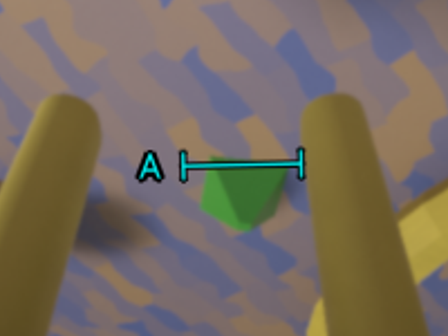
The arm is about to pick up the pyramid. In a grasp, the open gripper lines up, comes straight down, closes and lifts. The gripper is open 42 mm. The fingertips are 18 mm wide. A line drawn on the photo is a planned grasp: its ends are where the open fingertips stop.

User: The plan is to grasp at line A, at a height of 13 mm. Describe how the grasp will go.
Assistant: The fingers miss it, and close on air.
